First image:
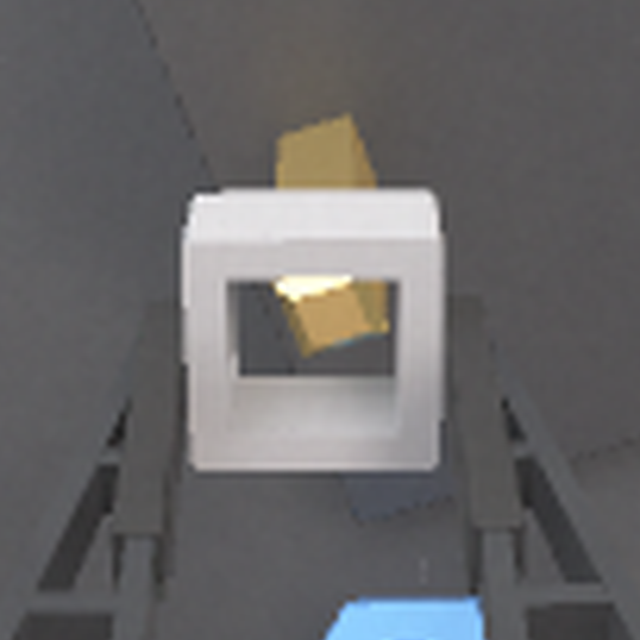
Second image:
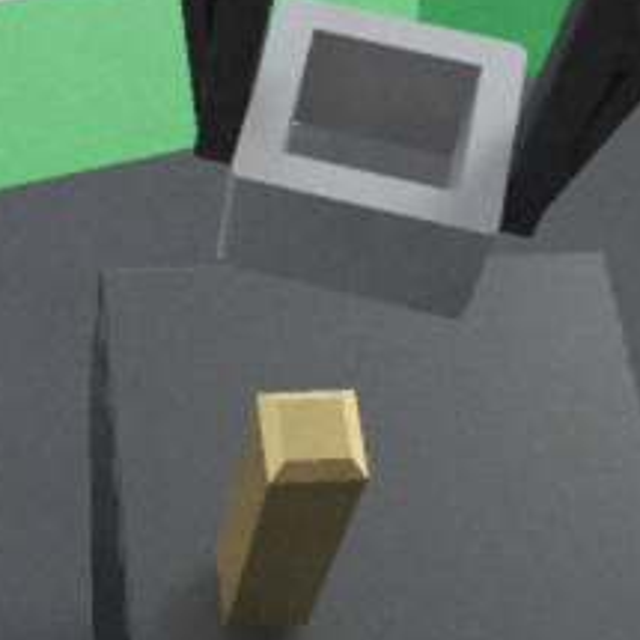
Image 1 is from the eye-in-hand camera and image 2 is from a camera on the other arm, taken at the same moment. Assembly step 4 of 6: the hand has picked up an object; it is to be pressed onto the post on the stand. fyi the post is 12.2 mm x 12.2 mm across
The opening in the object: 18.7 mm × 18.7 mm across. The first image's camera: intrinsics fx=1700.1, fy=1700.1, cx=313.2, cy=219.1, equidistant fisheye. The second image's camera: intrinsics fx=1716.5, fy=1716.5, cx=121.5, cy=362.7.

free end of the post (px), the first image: x=331, y=315
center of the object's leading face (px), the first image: x=315, y=303
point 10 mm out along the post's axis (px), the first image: x=332, y=353
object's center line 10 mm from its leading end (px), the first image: x=314, y=339
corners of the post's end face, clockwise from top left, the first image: x=292, y=299, x=350, y=281, x=370, y=331, x=313, y=349
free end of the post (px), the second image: x=314, y=428
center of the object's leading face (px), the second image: x=359, y=198
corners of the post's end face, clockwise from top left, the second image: x=277, y=400, x=342, y=397, x=352, y=457, x=285, y=460
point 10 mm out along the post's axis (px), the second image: x=327, y=389
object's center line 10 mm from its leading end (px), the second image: x=375, y=139
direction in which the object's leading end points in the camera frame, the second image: [-0.06, 0.56, 0.82]
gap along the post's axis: 25.8 mm
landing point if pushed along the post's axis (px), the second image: x=323, y=315
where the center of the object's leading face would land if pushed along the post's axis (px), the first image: x=314, y=207

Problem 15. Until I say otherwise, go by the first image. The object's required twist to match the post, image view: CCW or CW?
CCW

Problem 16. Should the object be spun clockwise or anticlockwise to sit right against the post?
anticlockwise

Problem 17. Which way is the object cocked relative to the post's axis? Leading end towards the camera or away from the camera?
away

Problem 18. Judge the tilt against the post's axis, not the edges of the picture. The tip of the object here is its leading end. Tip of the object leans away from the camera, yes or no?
Yes

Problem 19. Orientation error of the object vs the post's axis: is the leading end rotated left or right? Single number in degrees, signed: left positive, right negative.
-1

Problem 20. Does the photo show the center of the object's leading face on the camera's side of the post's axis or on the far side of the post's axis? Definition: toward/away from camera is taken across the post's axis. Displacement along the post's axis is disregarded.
camera's side

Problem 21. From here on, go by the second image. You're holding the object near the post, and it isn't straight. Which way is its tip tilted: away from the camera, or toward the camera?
toward

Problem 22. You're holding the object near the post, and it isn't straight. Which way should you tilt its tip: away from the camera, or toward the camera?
away
